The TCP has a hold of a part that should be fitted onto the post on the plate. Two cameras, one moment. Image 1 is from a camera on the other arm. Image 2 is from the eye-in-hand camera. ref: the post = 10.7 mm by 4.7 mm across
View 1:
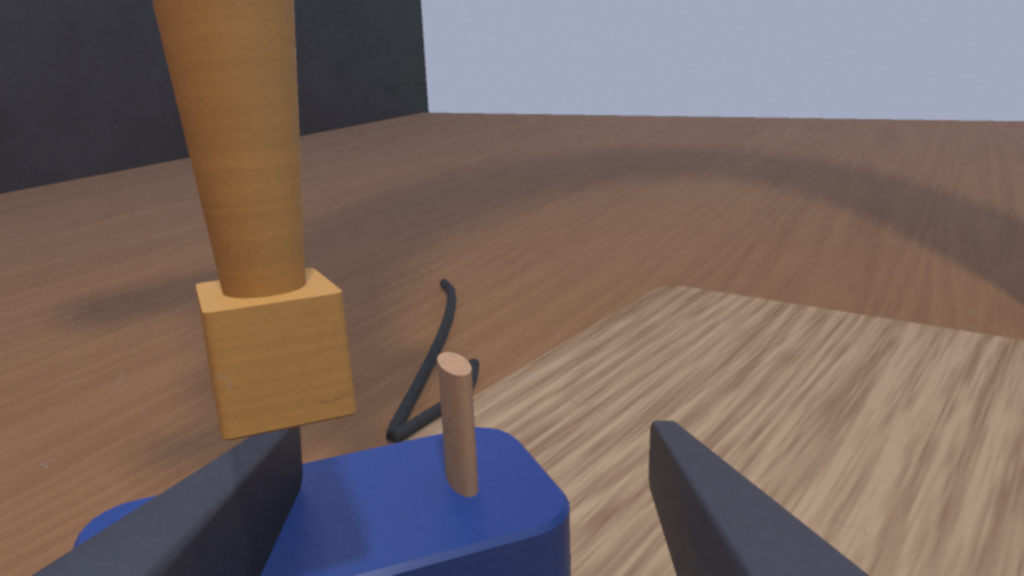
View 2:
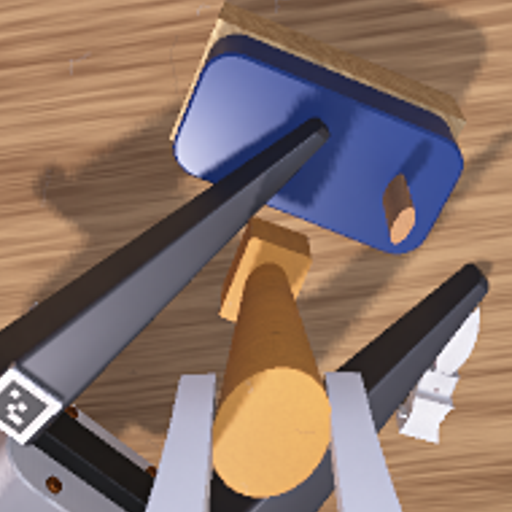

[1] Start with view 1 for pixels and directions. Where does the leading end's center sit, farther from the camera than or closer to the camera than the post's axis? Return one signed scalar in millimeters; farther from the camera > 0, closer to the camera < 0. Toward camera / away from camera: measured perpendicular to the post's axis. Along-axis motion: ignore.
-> -24.9
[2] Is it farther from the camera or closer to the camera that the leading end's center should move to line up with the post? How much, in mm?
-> farther, 24.9 mm
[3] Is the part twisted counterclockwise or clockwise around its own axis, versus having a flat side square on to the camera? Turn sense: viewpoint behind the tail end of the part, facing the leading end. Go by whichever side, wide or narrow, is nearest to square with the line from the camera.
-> counterclockwise
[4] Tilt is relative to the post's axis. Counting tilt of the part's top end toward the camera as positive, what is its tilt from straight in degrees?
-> -6°
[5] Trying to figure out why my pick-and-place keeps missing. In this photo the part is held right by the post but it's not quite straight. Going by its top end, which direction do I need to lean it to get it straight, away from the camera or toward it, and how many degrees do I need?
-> Toward the camera, 6°
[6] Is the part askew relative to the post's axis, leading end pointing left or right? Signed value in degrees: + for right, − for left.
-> 1
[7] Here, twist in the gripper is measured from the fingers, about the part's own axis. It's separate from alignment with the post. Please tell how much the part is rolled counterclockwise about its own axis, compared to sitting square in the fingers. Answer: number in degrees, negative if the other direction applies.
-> -22
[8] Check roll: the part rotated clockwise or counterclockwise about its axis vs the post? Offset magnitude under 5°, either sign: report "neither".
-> neither
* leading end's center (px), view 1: (280, 402)
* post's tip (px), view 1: (454, 363)
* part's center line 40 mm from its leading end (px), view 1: (235, 77)
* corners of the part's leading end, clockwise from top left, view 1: (212, 391), (325, 370), (358, 414), (222, 443)
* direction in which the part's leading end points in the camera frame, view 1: [0.08, 0.98, 0.20]
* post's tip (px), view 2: (402, 225)
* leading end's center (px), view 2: (264, 263)
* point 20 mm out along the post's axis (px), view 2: (412, 263)
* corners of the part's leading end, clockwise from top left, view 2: (251, 214), (309, 235), (277, 310), (220, 289)
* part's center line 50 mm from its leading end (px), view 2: (268, 362)
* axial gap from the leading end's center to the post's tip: 7.9 mm
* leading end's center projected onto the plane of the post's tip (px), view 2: (265, 248)
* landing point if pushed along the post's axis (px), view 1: (288, 457)
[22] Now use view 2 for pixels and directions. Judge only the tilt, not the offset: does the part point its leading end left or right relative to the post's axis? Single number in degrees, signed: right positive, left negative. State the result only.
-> -3
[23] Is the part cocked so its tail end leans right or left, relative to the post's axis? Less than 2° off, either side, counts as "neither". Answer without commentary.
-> right
